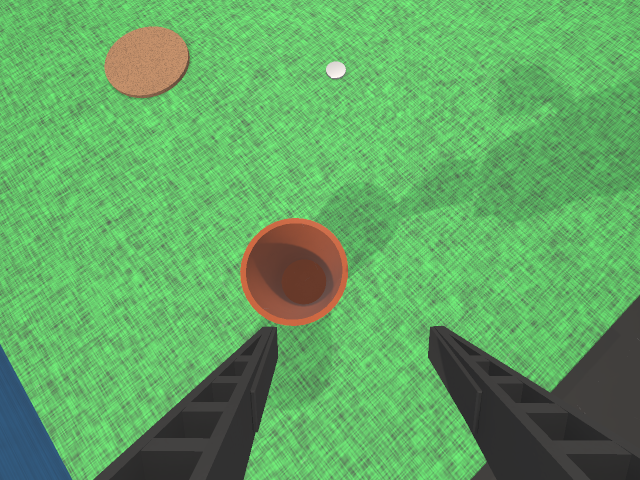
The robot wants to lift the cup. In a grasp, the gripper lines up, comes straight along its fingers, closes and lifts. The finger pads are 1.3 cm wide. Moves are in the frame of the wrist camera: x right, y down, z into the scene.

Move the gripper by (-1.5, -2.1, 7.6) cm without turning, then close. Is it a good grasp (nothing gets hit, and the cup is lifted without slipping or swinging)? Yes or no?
Yes

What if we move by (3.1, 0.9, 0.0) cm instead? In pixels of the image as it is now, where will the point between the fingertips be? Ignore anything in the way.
(433, 364)

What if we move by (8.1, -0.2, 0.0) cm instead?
(563, 336)
